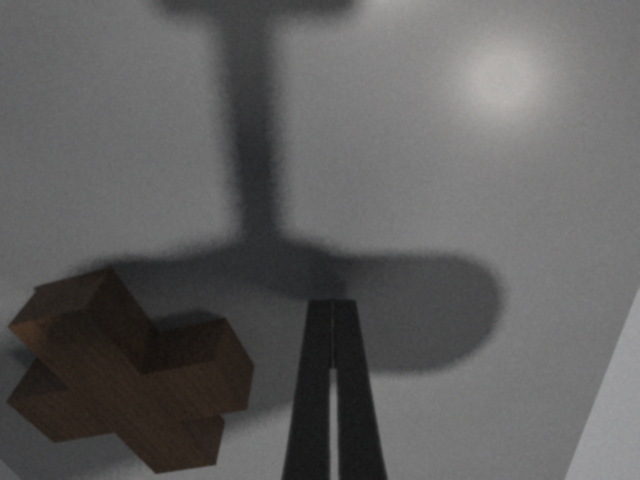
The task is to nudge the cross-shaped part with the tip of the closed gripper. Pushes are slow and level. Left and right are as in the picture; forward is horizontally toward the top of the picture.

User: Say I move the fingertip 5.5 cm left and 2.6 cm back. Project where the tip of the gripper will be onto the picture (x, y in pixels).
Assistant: [184, 355]

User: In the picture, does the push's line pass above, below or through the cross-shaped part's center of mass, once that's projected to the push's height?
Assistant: Through it

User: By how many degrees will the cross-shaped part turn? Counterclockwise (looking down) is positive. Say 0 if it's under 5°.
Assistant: 0
